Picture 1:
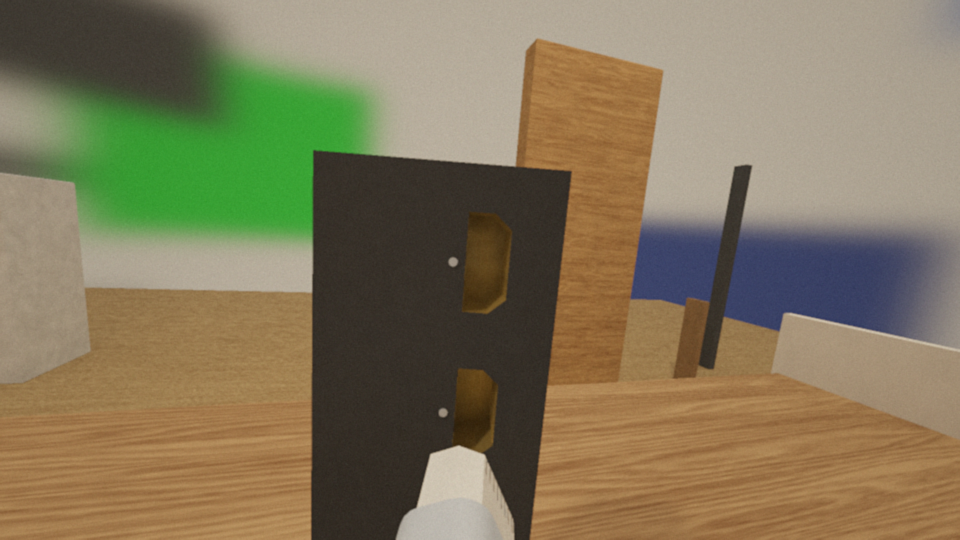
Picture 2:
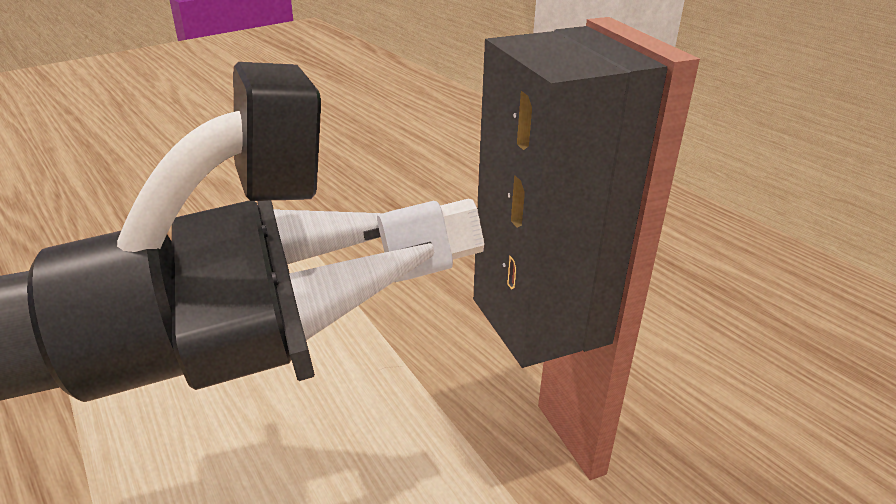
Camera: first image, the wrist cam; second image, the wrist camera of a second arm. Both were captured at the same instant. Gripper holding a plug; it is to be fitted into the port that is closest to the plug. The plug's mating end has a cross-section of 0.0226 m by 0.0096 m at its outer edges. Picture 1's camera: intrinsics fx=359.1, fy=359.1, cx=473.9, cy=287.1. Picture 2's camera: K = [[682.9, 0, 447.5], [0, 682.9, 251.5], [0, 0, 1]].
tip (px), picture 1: [475, 493]
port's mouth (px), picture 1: [474, 414]
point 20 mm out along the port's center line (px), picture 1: [476, 467]
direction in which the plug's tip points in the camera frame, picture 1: [0.06, -0.25, 0.97]
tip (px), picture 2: [477, 225]
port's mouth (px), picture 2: [517, 203]
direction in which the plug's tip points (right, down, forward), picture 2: [0.94, -0.25, 0.22]
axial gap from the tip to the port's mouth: 18.7 mm
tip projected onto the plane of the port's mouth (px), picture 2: [517, 217]
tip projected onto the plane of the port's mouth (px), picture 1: [475, 438]

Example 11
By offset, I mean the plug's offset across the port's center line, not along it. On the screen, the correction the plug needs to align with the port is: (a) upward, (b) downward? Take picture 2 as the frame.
(a) upward

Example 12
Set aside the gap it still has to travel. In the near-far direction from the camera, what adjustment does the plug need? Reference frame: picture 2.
Move it nearer the camera.

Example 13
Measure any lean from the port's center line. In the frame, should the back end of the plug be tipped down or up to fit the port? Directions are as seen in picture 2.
up

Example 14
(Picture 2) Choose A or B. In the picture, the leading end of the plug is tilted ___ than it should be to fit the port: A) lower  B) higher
B

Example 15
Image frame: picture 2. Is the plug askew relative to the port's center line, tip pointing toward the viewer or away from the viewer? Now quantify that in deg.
toward, 6°

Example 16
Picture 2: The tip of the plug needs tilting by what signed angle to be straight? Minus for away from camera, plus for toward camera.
-6°

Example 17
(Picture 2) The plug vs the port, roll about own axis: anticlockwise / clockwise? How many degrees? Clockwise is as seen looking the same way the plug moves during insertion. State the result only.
anticlockwise, 26°
